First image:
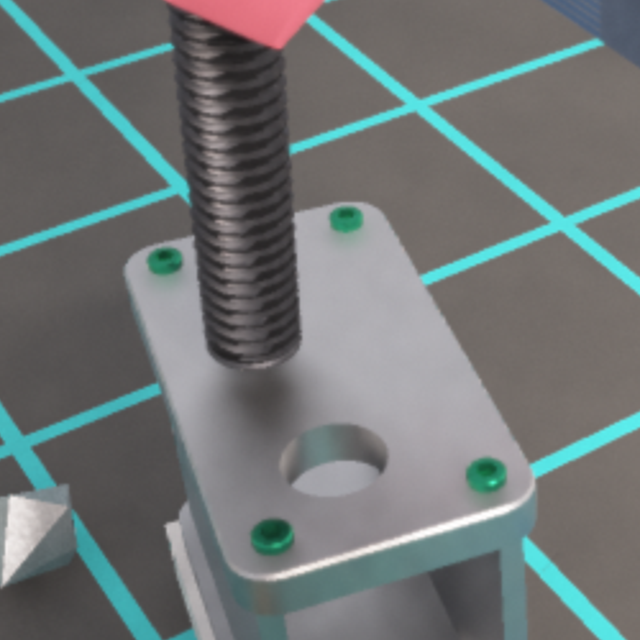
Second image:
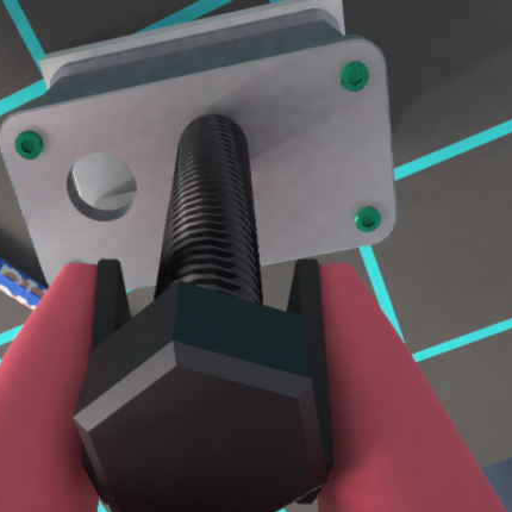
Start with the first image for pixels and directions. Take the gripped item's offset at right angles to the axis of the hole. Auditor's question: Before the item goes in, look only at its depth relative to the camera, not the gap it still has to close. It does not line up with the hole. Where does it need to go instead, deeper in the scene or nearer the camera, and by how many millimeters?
Nearer the camera, 20.0 mm

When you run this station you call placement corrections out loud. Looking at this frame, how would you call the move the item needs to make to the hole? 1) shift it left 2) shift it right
2

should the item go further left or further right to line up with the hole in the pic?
further right

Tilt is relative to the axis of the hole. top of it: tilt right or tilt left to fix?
left
